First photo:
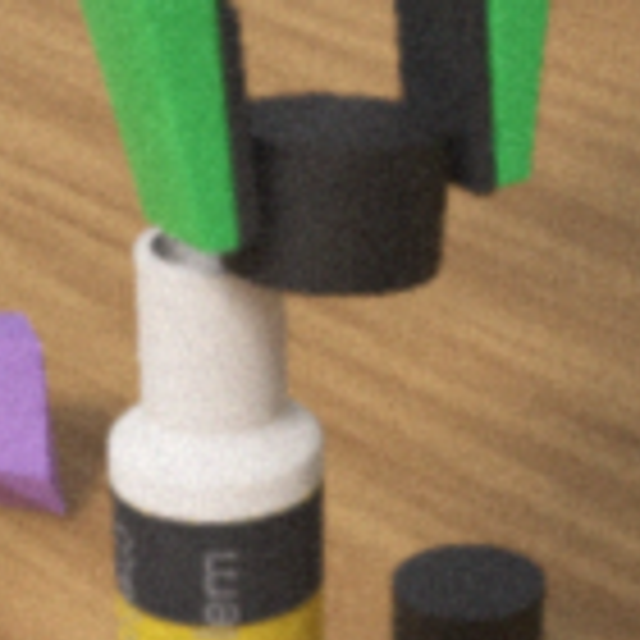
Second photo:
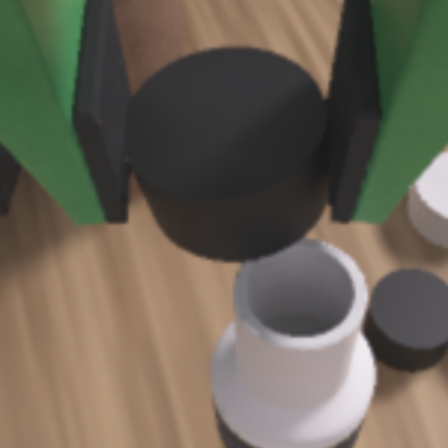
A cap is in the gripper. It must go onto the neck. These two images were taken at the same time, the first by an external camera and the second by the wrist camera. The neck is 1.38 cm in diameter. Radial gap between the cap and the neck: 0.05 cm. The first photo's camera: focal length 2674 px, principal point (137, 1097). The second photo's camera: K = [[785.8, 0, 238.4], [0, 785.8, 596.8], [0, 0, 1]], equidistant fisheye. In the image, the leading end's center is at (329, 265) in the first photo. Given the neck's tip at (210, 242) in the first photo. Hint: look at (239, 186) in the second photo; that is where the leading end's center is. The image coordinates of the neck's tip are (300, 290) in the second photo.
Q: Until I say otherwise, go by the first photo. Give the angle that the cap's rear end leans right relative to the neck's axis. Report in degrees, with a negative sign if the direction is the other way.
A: 4
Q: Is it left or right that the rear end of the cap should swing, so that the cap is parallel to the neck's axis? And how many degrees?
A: Left, 4°
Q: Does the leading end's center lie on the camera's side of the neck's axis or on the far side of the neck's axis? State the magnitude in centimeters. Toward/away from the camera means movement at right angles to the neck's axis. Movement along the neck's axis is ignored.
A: Camera's side, 0.93 cm
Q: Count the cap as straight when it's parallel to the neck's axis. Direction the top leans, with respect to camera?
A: Away from the camera.
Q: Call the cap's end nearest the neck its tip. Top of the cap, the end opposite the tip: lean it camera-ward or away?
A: Camera-ward
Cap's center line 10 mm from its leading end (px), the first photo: (337, 148)
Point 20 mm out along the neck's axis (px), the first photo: (204, 18)
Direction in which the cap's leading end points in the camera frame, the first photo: [-0.03, 0.83, 0.55]
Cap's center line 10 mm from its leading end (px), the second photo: (225, 132)
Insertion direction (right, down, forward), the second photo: [0.03, 0.15, 0.99]
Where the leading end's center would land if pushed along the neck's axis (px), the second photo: (240, 194)
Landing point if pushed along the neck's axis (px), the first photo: (329, 281)
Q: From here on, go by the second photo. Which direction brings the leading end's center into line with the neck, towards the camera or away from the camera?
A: Towards
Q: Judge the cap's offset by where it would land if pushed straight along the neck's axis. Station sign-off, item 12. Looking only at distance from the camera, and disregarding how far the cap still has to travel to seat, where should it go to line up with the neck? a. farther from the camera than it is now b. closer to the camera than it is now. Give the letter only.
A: b
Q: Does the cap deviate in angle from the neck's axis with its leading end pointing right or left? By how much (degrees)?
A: Right, 6°
